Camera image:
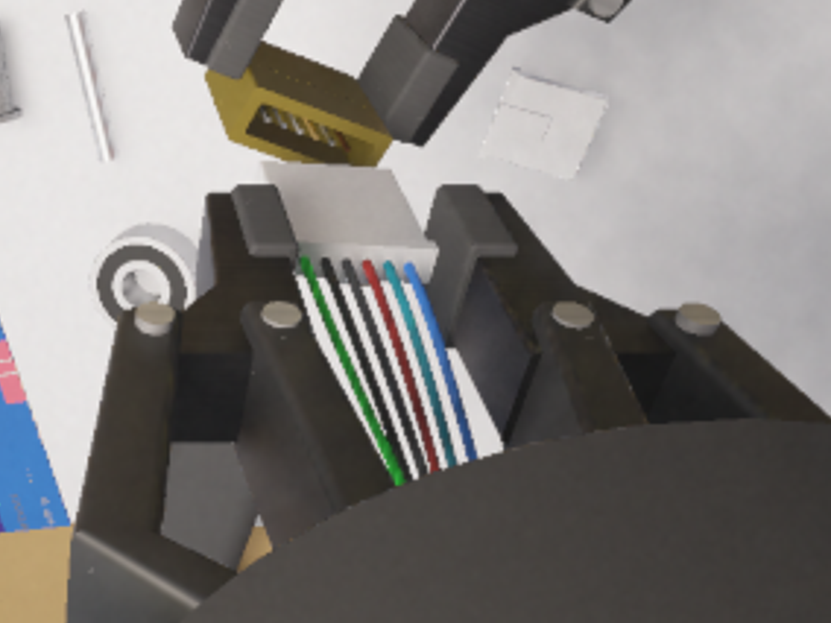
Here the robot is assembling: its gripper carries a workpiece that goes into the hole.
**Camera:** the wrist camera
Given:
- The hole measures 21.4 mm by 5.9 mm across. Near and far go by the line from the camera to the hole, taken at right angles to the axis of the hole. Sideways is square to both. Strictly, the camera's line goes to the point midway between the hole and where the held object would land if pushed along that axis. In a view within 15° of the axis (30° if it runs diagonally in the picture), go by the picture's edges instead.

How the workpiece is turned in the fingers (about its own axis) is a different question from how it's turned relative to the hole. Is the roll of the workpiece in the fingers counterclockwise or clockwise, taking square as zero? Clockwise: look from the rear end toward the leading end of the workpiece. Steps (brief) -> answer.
Across its leading end, its midline runs from (254, 174) to (387, 182)
Square in the fingers, that would run from (253, 178) to (388, 178)
So it's rolled about 4° clockwise
Answer: clockwise

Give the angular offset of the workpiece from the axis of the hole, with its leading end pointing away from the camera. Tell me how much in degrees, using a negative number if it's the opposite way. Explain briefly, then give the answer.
Leading end at (321, 178)
20 mm back along its center line: (351, 251)
If it were straight, that would be at (354, 247)
The difference has a component of 2.5 px away from the camera
At about 5.64 px/mm, that's 2.5 / 5.64 = 0.4 mm
Its rear end leans asin(0.4 / 20) = 1° that way, so its leading end points toward the camera
Answer: -1

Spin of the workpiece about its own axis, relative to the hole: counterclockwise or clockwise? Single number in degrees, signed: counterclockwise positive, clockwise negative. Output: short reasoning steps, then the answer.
Across its leading end, its midline runs from (254, 174) to (387, 182)
Matched to the hole, that would run from (262, 157) to (378, 199)
So it's rolled about 18° counterclockwise
Answer: +18

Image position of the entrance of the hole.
(310, 139)

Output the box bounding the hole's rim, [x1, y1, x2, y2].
[243, 101, 376, 175]

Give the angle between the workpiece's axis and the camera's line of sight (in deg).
34°

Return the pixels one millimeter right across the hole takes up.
6.5

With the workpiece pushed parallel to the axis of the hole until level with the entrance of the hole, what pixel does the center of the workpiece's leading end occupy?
(306, 149)
